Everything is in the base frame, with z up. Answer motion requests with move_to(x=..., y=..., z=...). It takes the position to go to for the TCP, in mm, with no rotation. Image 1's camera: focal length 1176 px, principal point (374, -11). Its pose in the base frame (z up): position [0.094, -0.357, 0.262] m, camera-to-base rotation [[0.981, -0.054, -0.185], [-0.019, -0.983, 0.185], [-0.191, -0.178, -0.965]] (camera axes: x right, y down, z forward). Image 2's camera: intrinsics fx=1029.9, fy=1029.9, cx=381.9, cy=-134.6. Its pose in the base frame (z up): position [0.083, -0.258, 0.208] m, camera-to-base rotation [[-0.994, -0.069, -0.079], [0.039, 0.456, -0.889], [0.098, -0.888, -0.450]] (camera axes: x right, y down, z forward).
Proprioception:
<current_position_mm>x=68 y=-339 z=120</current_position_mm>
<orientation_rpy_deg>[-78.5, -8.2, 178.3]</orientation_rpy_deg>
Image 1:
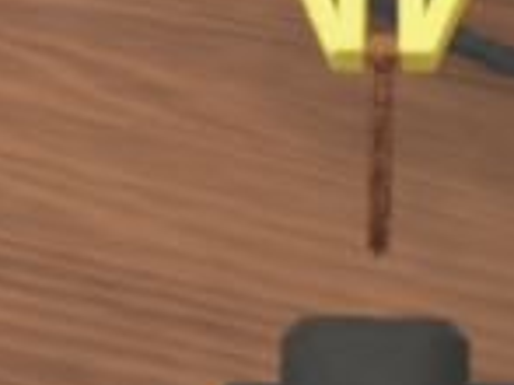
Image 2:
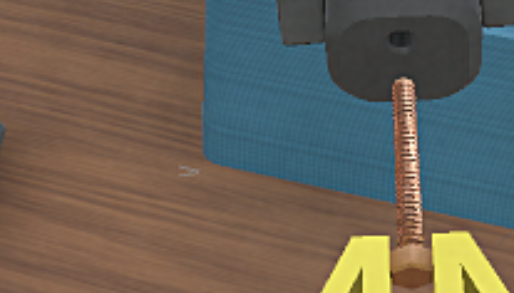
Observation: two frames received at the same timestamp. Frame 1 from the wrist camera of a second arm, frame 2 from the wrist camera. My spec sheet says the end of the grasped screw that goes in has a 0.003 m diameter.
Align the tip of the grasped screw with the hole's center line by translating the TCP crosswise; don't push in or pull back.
move_to(x=68, y=-339, z=120)
